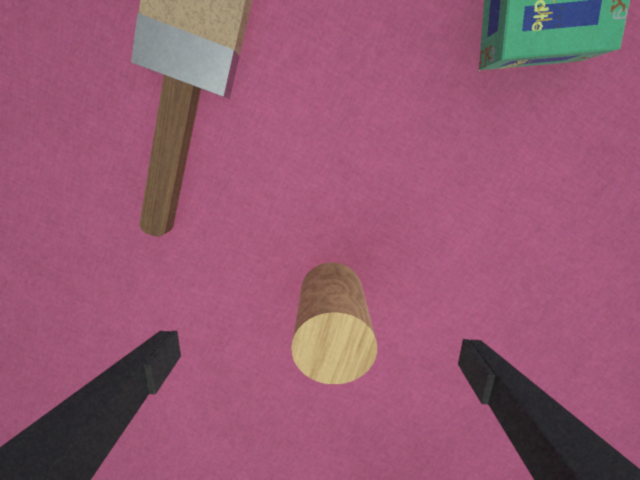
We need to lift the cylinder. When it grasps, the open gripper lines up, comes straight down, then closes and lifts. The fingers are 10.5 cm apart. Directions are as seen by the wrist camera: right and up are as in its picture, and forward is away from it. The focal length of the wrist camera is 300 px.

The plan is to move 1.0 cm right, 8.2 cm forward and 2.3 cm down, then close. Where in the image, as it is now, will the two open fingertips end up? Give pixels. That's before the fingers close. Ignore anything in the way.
[254, 335] and [416, 340]

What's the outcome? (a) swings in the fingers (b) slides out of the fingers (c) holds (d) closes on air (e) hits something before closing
c
